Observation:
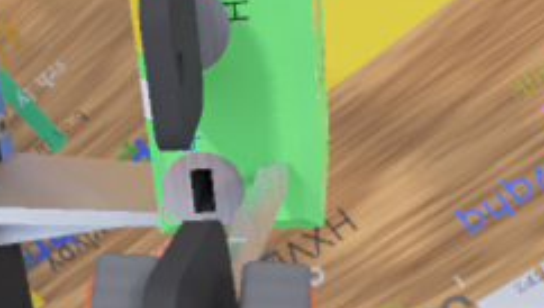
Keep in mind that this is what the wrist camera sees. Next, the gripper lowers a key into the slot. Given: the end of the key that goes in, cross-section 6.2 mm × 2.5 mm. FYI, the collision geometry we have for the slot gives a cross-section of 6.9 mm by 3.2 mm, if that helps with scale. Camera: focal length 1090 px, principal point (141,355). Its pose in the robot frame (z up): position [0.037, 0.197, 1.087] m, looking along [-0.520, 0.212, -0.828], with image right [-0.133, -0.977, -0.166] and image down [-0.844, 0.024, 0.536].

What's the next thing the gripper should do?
Swing the key's tail end 8 degrees right and 3 degrees closer to the camera, pivoting on its tip. Roll it 3 degrees clockwise, as seen from its tail end. Shift the key 9.8 mm left and 6.3 mm farther from the camera. Then guide it straight in.
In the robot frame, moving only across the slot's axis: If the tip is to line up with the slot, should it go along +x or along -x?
-x
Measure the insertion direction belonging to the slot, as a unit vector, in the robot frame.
[0.00, 0.00, -1.00]
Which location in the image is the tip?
(279,167)
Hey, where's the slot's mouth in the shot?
(203,190)
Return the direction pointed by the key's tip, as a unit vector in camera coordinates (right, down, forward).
[0.30, -0.55, 0.78]
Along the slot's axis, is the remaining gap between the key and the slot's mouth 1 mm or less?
Yes
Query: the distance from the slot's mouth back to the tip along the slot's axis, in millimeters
0.9
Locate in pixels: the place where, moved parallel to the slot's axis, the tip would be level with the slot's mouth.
(279,165)
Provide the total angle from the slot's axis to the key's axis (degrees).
8
